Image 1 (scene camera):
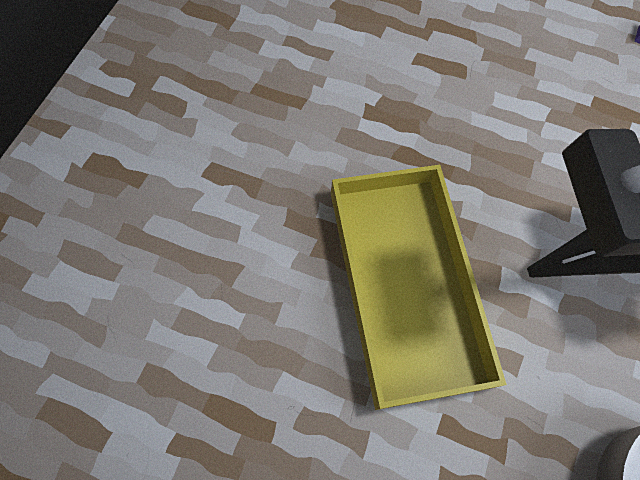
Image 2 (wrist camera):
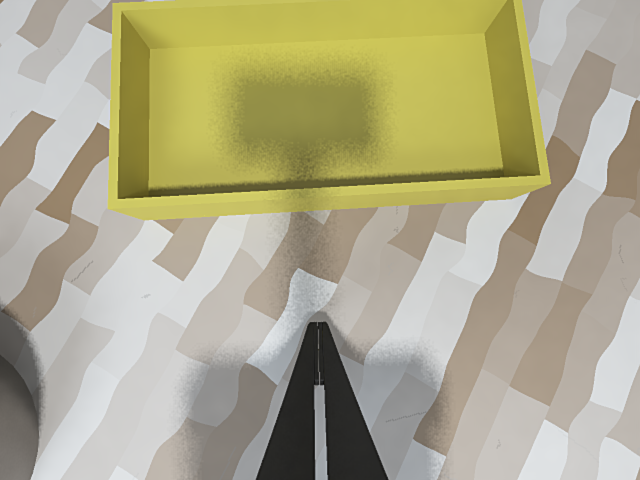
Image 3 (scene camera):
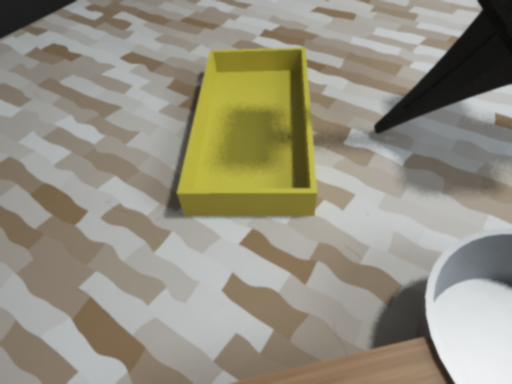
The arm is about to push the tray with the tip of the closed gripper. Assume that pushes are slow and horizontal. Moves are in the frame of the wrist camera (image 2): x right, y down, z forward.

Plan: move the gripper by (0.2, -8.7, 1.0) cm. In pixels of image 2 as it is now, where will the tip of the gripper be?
(322, 145)

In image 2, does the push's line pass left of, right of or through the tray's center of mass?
Through it

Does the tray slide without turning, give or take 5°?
Yes.

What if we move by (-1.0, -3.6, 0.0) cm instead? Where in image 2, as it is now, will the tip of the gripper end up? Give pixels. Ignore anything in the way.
(295, 246)

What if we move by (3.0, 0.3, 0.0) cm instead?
(383, 329)
